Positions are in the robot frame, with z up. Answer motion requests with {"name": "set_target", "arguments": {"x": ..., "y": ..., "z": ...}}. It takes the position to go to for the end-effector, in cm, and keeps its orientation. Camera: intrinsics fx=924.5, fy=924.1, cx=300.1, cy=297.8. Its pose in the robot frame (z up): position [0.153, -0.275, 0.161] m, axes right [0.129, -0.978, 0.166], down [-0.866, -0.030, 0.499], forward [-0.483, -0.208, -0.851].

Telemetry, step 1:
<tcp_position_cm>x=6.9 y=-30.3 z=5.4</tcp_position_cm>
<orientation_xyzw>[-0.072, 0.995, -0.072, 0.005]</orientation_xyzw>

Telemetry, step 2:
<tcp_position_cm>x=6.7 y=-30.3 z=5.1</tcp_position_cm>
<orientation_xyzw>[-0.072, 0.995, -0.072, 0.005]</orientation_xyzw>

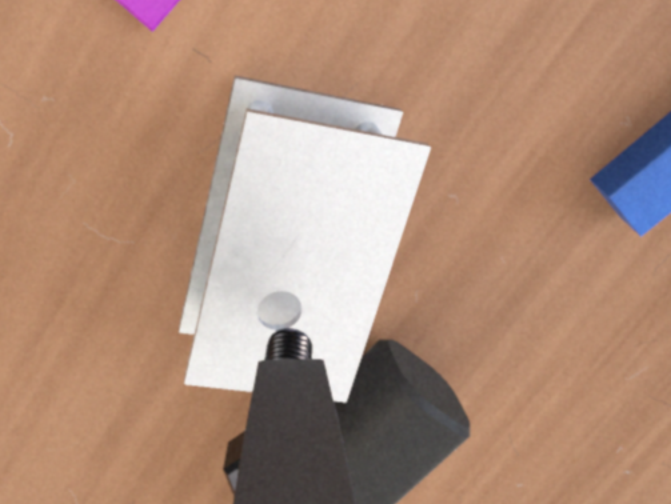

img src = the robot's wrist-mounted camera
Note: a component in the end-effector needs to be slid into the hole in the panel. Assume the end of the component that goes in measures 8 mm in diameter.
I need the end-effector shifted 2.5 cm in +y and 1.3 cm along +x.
{"name": "set_target", "arguments": {"x": 8.0, "y": -27.8, "z": 5.1}}
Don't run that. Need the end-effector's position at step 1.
x=6.9 y=-30.3 z=5.4
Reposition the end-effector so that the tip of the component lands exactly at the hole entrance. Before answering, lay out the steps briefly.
Now at x=6.7 y=-30.3 z=5.1
Move by x=0.0 y=0.0 z=-1.1
x: 6.7 + 0.0 = 6.7
y: -30.3 + 0.0 = -30.3
z: 5.1 - 1.1 = 4.0
Answer: {"name": "set_target", "arguments": {"x": 6.7, "y": -30.3, "z": 4.0}}
